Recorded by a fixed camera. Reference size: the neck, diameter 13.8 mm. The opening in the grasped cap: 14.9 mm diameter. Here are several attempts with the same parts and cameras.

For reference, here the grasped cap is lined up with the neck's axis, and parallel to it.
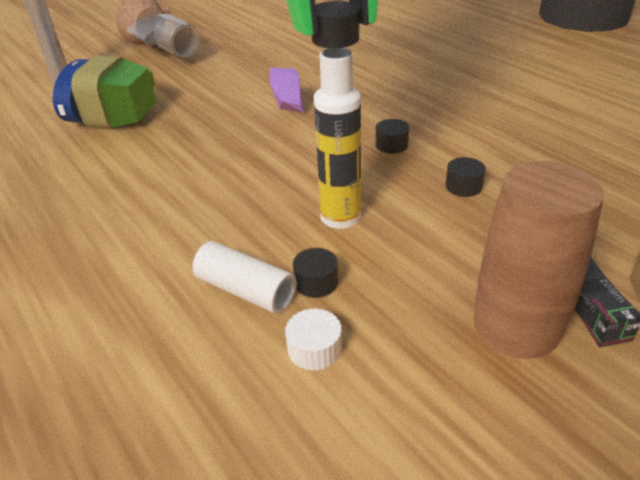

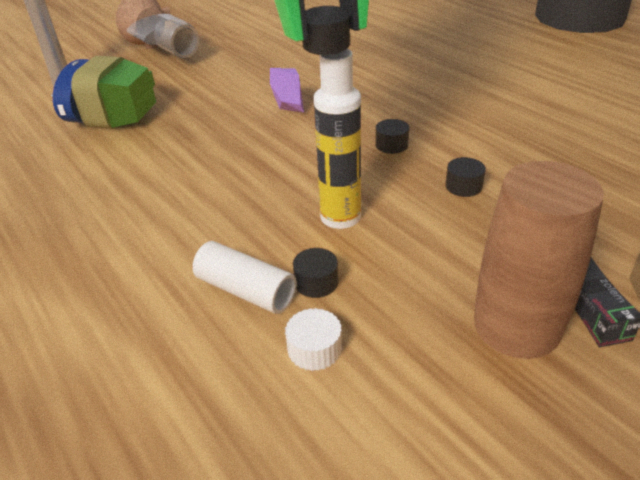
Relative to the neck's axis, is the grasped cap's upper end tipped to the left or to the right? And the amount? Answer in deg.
0°
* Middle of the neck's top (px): (336, 53)
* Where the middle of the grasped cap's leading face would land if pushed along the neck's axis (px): (326, 55)

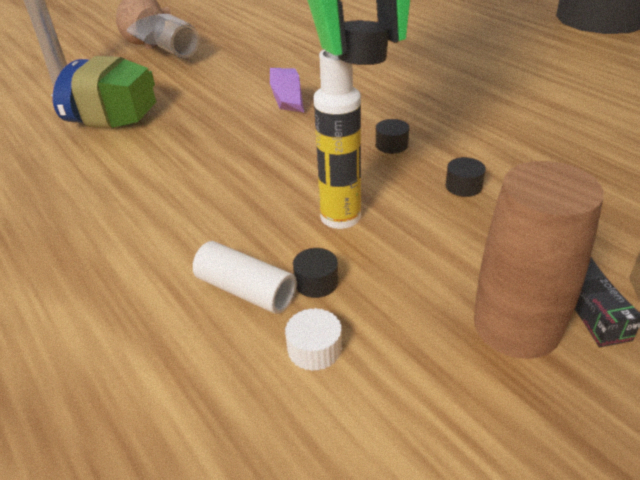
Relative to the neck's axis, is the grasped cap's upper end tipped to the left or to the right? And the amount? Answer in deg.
Right, 4°
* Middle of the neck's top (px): (336, 53)
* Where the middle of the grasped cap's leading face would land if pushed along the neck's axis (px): (362, 61)

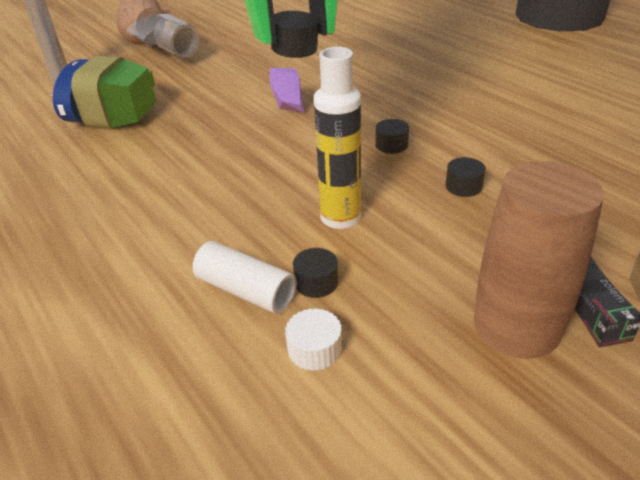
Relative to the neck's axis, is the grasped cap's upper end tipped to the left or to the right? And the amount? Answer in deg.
Right, 6°
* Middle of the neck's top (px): (336, 53)
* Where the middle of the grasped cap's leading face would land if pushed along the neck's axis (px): (294, 51)

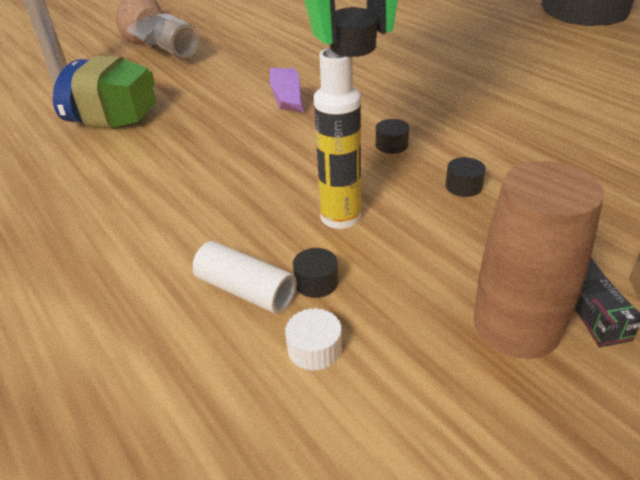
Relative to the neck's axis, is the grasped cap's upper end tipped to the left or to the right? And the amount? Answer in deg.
Right, 2°
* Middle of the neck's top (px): (336, 53)
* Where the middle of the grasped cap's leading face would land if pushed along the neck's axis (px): (352, 48)

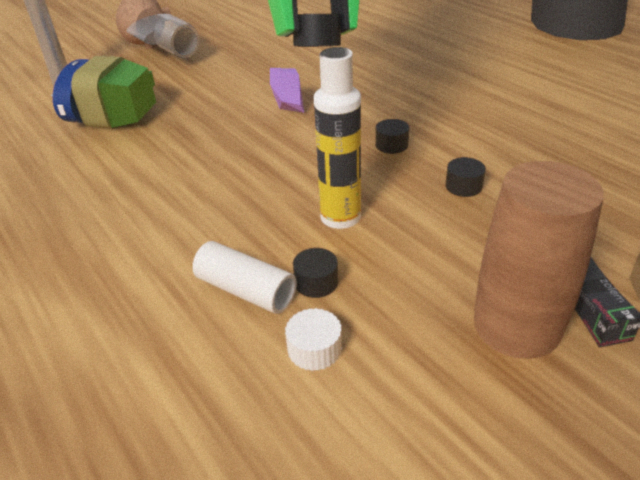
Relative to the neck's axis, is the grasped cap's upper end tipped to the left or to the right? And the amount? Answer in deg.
Right, 2°
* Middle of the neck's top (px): (336, 53)
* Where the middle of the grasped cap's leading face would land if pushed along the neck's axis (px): (317, 53)

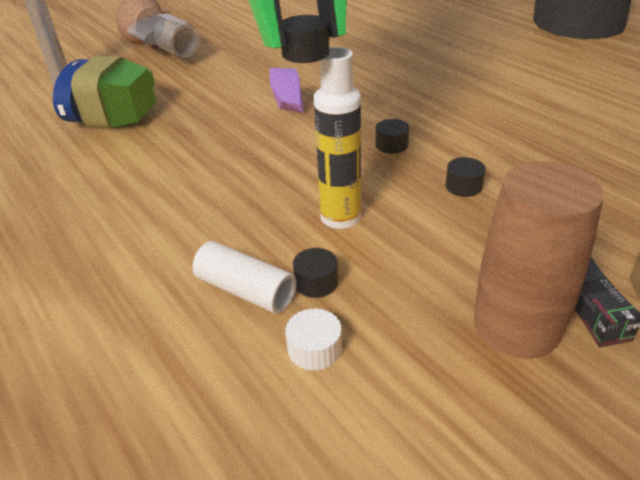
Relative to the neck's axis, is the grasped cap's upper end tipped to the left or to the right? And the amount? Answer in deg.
0°
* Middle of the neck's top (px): (336, 53)
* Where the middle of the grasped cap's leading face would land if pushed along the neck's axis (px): (306, 59)

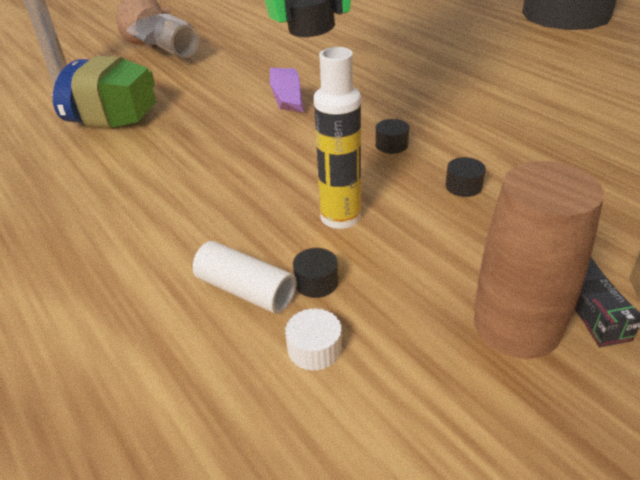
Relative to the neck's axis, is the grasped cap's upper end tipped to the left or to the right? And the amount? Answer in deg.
Left, 5°
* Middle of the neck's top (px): (336, 53)
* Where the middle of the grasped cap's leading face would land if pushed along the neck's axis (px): (313, 48)
